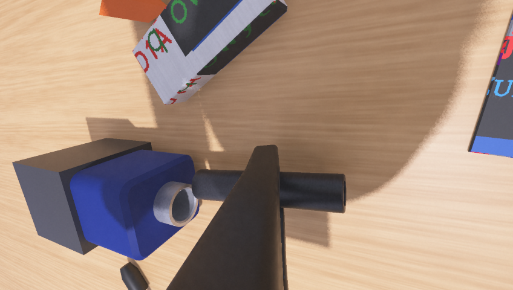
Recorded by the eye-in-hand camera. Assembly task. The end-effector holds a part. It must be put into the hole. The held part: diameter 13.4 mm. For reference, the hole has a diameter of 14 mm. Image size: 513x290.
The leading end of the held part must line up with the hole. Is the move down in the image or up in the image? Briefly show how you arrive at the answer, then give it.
Tip at [201, 184], hole at [184, 205]
Gap along the axis ≈ 3.0 mm
Pushed straight in, it lands at [196, 183]
Its miss has a component of 23.8 px up in the image
Scale that way ≈ 2.34 px/mm
Offset = 23.8 / 2.34 = 10.2 mm
=> Down
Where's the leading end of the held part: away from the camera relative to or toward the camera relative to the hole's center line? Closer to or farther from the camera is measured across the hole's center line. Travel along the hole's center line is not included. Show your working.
Tip at [201, 184], hole at [184, 205]
Gap along the axis ≈ 3.0 mm
Pushed straight in, it lands at [196, 183]
Its miss has a component of 5.4 px away from the camera
Scale that way ≈ 1.43 px/mm
Offset = 5.4 / 1.43 = 3.8 mm
=> Away
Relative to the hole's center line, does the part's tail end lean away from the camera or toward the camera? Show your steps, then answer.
Tip at [201, 184]
50 mm back along its center line: [314, 191]
If it were straight, that would be at [313, 203]
The difference has a component of 0.8 px toward the camera
At about 0.56 px/mm, that's 0.8 / 0.56 = 1.4 mm
Its tail end leans asin(1.4 / 50) = 2° that way, so its tip points away from the camera
=> Toward
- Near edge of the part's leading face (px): [191, 181]
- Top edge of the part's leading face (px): [204, 169]
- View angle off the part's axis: 53 degrees
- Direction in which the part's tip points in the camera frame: [-0.91, 0.02, 0.42]
